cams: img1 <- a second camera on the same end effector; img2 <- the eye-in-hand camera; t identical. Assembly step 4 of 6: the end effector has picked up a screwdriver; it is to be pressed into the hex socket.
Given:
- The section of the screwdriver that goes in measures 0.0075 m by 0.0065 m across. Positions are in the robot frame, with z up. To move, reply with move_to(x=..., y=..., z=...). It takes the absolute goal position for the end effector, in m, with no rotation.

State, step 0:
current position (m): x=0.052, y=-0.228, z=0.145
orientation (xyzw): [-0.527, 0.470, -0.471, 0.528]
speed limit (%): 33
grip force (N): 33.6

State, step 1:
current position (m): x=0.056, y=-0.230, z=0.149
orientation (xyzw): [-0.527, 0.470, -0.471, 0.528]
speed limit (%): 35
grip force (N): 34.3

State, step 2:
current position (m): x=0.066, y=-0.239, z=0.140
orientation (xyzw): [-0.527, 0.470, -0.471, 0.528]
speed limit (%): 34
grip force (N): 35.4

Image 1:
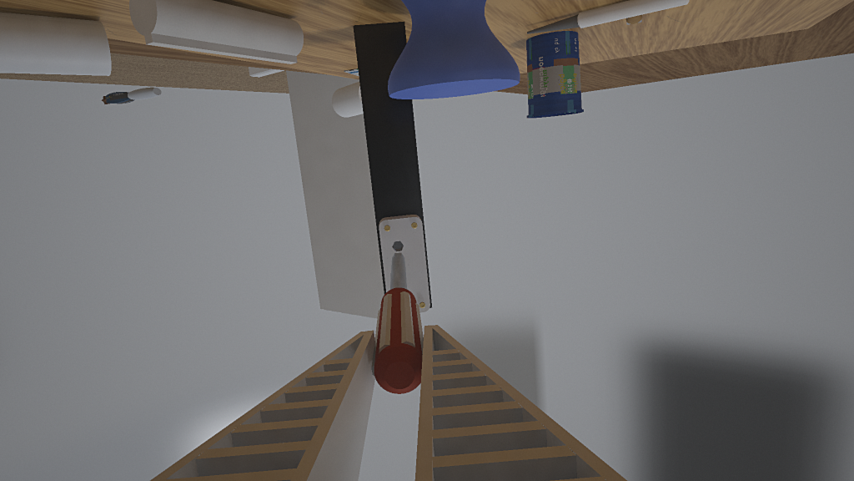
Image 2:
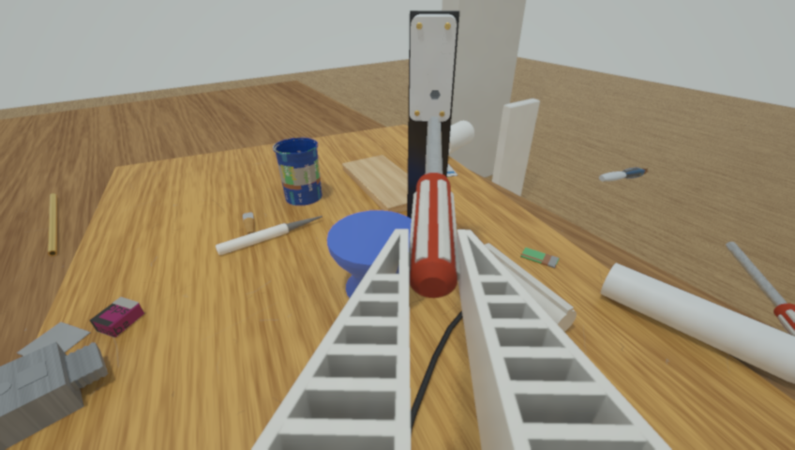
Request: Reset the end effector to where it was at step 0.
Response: move_to(x=0.052, y=-0.228, z=0.145)
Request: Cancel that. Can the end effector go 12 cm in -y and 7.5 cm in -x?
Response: move_to(x=-0.009, y=-0.359, z=0.140)
